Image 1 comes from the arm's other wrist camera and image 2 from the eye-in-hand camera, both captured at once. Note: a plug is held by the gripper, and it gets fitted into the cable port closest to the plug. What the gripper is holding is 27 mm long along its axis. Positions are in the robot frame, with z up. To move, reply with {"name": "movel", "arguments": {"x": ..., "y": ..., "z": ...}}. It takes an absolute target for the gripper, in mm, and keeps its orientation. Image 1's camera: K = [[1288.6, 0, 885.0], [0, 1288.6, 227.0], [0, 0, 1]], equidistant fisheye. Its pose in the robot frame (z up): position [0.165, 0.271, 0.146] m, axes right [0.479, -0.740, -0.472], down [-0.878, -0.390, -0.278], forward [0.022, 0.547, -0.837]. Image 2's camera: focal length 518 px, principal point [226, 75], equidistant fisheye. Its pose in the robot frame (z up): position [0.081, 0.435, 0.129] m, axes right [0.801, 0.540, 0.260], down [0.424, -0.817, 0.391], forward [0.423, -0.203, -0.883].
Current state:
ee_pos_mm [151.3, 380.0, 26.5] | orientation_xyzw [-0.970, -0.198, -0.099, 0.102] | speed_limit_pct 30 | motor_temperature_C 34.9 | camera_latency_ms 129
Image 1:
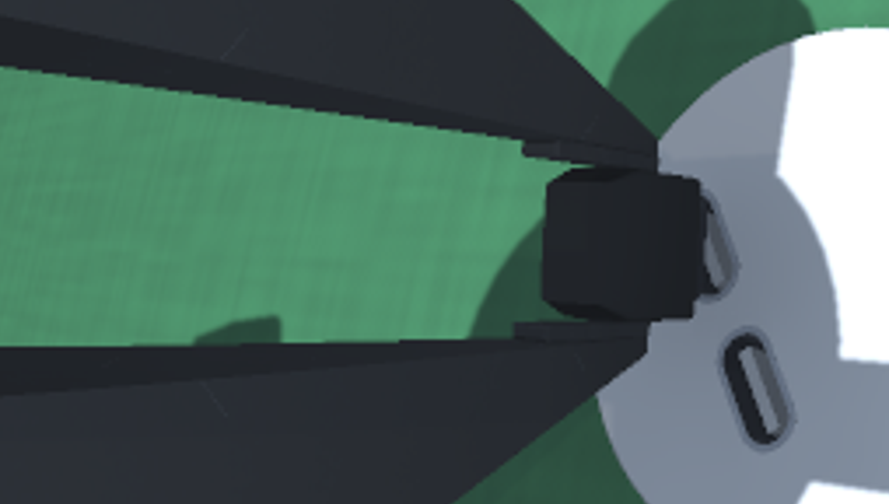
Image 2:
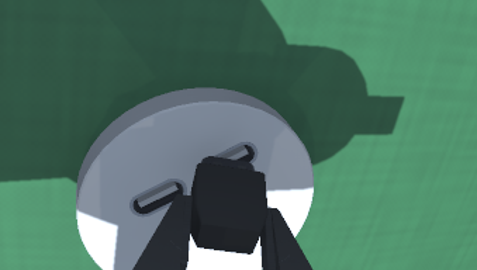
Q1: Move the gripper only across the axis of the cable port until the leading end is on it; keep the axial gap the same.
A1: {"name": "movel", "arguments": {"x": 152.7, "y": 380.2, "z": 26.5}}
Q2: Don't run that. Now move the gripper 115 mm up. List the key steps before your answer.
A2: Now at [151.3, 380.0, 26.5]
Move by [0.0, 0.0, 115.0]
x: 151.3 + 0.0 = 151.3
y: 380.0 + 0.0 = 380.0
z: 26.5 + 115.0 = 141.5
So: {"name": "movel", "arguments": {"x": 151.3, "y": 380.0, "z": 141.5}}
